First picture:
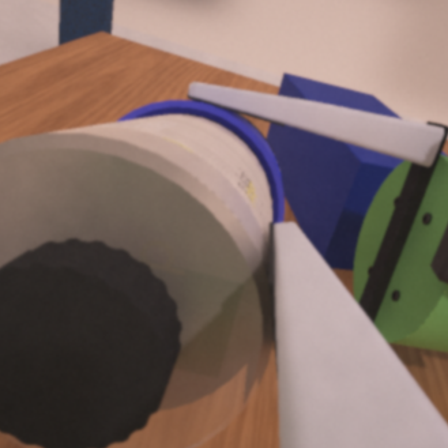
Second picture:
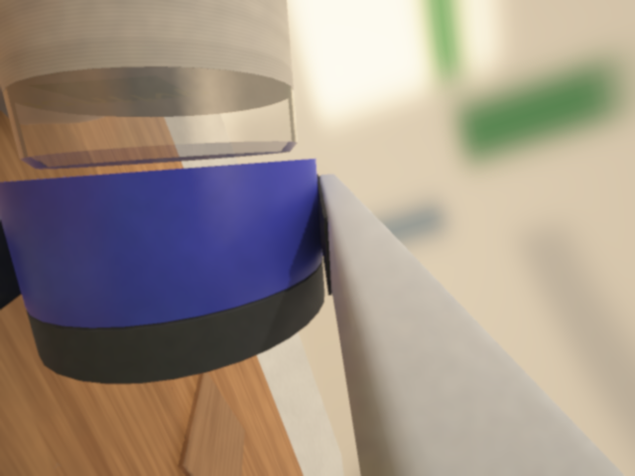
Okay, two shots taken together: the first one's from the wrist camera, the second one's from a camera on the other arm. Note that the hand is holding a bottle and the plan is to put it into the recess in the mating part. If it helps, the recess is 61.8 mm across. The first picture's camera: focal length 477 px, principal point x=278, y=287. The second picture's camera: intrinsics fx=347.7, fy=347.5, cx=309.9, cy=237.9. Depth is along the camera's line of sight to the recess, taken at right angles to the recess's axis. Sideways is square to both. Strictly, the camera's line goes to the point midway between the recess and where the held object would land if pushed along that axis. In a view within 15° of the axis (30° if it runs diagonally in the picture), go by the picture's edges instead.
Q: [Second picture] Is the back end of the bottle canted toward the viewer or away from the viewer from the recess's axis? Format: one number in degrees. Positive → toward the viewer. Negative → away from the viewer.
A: +0.2

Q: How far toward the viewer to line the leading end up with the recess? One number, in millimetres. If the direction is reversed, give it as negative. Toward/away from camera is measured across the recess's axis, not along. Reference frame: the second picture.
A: -0.3
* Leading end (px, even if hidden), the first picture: x=184, y=207
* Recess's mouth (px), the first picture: x=184, y=207
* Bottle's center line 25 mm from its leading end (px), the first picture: x=170, y=224
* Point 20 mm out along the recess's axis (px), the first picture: x=173, y=220
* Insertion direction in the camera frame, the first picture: [-0.02, -0.37, 0.93]
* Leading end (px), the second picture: x=177, y=160
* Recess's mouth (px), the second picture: x=176, y=168
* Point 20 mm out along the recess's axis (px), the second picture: x=163, y=83
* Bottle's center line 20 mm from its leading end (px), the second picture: x=163, y=73
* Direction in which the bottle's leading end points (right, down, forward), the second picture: [0.07, 0.97, 0.23]
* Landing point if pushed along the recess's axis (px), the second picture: x=178, y=168
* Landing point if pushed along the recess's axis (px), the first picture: x=185, y=206

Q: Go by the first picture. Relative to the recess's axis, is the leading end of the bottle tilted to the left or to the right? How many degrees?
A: 0.2° left
